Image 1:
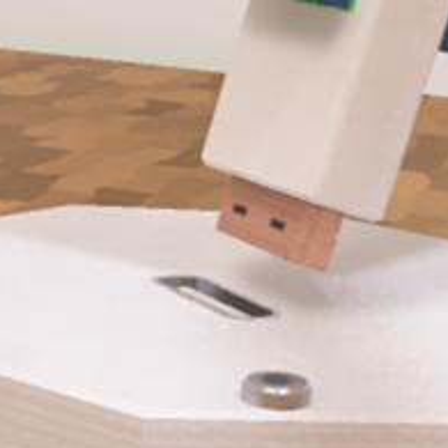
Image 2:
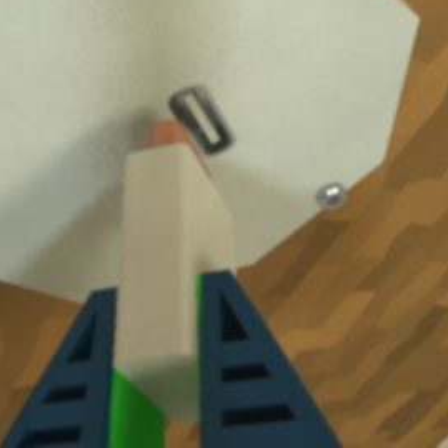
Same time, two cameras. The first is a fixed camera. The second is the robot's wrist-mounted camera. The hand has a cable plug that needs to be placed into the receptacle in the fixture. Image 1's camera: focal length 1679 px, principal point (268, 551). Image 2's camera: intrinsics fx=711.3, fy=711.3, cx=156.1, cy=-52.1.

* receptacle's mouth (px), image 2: (203, 122)
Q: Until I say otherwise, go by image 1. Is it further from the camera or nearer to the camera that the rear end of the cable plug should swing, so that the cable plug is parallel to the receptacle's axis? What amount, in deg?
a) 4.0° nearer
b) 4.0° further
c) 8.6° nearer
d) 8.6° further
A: c
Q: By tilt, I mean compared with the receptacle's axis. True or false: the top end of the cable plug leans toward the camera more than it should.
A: False
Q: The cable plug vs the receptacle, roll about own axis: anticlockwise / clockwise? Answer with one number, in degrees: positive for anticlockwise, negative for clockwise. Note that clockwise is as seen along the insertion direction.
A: -1.4
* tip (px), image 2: (181, 150)
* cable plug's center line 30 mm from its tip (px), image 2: (182, 323)
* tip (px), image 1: (269, 250)
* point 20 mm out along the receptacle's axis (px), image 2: (237, 211)
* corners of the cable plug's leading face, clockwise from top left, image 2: (146, 123), (177, 116), (212, 176), (184, 181)
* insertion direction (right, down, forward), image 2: [-0.23, -0.55, 0.80]
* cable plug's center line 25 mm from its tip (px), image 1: (334, 41)
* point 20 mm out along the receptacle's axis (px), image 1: (226, 127)
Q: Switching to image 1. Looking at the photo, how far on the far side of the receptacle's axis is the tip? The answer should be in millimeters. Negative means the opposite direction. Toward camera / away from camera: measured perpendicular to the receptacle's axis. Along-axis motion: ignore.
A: 0
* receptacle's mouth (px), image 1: (214, 296)
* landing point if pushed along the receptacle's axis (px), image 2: (172, 125)
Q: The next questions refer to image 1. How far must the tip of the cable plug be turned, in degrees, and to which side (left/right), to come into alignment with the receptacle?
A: 13.2 degrees, right
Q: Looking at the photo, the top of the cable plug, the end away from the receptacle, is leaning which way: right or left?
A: right
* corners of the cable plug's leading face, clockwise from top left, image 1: (209, 227), (246, 238), (332, 273), (293, 262)
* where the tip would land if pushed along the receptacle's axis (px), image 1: (265, 299)
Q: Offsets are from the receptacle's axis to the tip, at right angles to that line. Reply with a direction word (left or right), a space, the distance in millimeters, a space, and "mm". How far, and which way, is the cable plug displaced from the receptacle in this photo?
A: right 6 mm
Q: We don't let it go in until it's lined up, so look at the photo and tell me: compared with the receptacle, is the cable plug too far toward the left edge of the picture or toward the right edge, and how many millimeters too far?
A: Toward the right edge, 6 mm
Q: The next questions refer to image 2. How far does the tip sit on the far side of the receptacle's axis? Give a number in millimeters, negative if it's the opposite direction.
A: -2
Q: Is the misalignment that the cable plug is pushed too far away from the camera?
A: No
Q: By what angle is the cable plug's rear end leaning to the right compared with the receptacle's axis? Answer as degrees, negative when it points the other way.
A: -15.6
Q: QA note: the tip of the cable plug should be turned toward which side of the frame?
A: Left
